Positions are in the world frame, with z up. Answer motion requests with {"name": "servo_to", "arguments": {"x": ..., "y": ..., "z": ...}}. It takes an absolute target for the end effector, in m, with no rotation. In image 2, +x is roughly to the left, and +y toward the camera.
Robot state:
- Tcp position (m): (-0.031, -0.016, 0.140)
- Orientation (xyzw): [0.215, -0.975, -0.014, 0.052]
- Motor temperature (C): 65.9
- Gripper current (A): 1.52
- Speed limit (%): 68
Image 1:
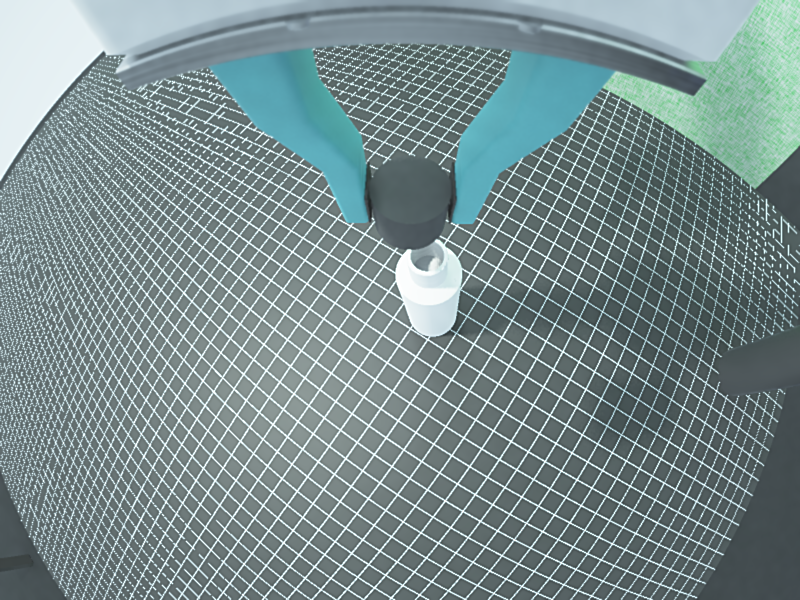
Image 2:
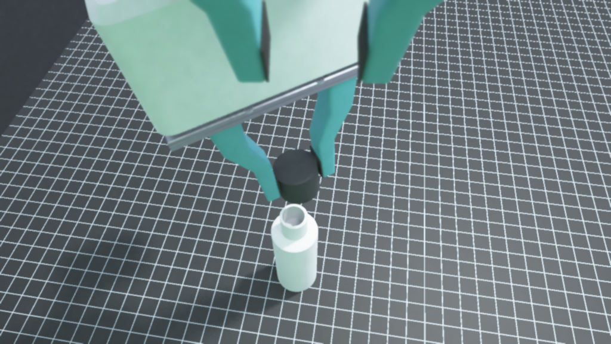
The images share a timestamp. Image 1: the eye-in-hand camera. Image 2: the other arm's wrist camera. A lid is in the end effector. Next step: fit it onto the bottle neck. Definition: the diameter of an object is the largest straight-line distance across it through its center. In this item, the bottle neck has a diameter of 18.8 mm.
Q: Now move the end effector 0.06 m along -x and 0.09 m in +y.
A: {"name": "servo_to", "arguments": {"x": -0.091, "y": 0.074, "z": 0.140}}
